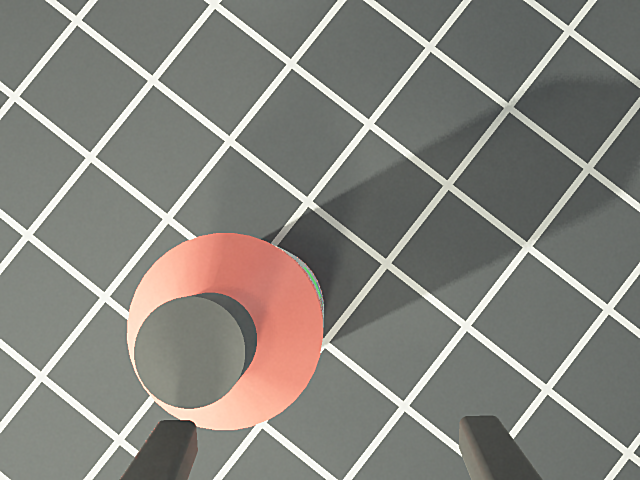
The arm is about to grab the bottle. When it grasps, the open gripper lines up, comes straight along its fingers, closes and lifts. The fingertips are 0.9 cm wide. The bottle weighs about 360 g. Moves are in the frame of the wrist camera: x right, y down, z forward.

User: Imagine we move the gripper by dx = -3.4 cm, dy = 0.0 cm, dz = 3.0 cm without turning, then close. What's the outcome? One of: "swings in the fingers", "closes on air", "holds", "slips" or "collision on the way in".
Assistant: slips

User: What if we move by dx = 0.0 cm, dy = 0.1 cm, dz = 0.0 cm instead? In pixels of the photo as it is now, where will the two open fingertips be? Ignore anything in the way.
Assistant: [197, 444] and [459, 440]

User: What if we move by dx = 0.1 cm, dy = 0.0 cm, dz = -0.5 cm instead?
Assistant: [196, 445] and [468, 442]
